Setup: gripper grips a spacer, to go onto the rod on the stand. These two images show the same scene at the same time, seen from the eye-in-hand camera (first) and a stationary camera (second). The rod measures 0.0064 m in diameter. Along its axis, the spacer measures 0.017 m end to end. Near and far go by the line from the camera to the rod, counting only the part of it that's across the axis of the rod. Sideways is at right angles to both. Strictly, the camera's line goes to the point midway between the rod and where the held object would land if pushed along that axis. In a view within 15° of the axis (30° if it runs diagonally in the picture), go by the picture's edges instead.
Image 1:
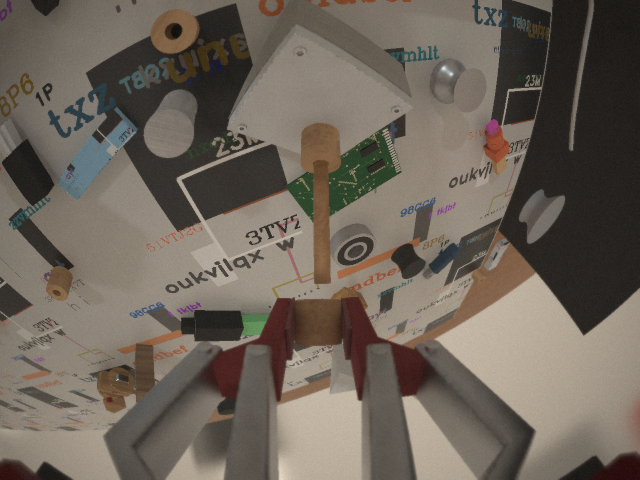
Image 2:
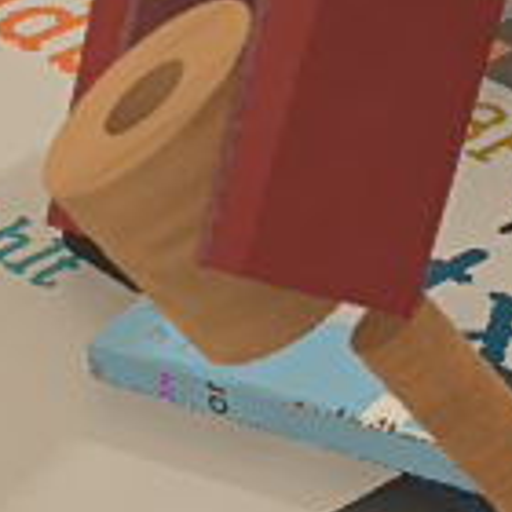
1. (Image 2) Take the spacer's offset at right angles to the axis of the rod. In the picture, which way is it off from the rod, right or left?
left

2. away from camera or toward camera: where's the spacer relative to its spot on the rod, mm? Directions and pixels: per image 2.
away from camera, 1 mm
